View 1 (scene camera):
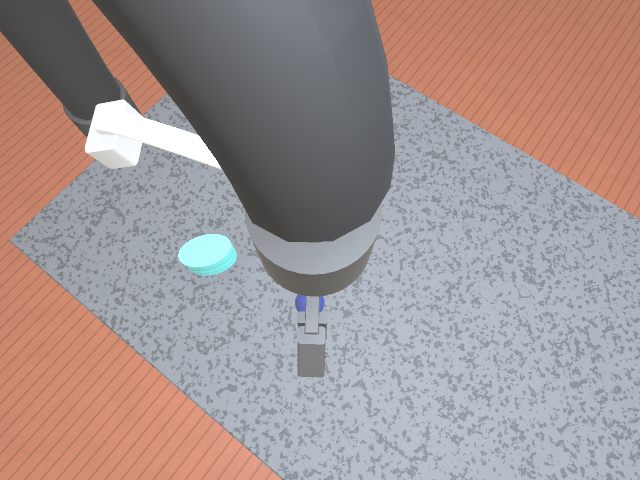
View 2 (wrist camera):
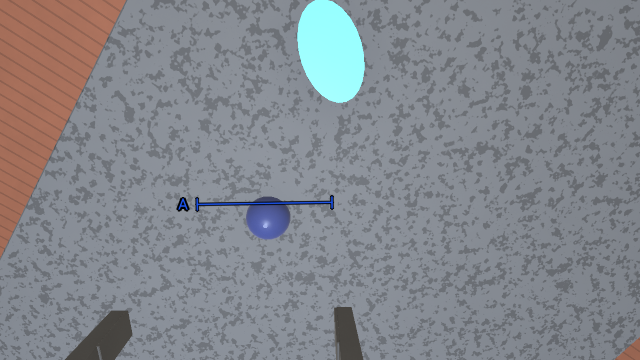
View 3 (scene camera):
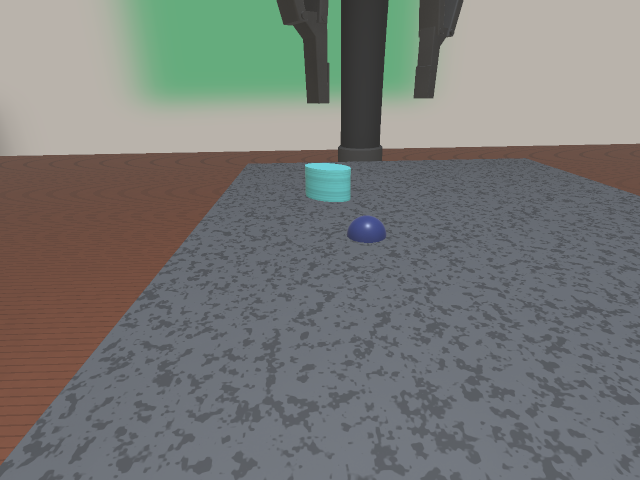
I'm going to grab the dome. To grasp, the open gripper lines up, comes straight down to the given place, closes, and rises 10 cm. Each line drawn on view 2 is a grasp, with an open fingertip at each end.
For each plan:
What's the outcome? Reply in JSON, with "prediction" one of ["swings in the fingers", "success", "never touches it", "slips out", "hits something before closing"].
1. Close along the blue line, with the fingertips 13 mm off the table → {"prediction": "slips out"}
